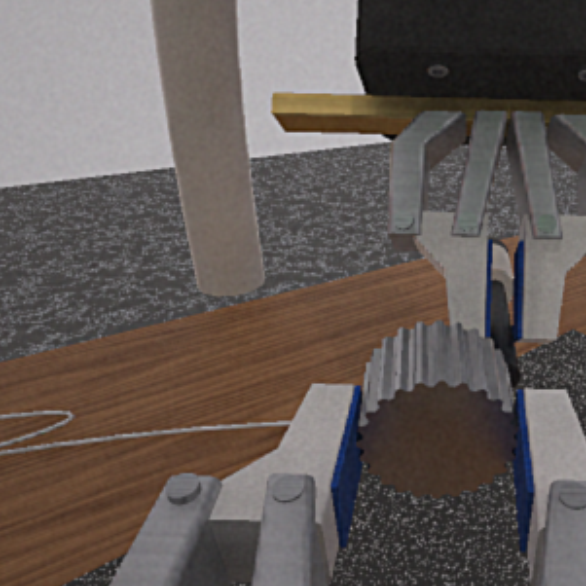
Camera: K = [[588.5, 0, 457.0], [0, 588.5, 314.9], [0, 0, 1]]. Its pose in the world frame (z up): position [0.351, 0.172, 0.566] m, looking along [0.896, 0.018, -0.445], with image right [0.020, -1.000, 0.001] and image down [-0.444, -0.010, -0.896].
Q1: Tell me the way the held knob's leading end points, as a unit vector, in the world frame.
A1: [0.99, 0.07, 0.12]
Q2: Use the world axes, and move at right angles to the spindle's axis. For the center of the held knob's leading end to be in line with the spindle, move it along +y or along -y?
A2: -y
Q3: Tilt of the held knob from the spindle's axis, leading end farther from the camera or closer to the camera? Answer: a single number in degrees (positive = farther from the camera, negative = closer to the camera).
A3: -13
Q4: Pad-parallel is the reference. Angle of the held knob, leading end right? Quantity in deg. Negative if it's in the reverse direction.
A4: -4
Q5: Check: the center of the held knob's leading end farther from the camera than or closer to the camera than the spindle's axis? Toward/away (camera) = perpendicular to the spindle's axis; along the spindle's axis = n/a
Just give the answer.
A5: closer
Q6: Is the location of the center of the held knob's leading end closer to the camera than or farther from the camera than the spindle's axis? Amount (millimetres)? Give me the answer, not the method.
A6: closer, 4.1 mm
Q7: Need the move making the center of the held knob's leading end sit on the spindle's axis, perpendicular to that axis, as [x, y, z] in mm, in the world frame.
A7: [-0.4, -14.6, -3.8]
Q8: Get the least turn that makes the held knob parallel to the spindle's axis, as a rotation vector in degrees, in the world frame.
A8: [0, 13, -4]
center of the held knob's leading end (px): (436, 379)
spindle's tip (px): (505, 376)
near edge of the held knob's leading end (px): (434, 325)
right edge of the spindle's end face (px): (520, 376)
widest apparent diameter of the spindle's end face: 29 px
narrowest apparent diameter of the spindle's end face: 26 px
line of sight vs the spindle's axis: 27 deg
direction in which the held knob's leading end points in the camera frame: [-0.05, -0.55, 0.83]
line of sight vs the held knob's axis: 40 deg
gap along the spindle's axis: 9.3 mm
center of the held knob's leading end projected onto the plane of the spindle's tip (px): (438, 360)
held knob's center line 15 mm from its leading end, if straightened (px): (432, 418)
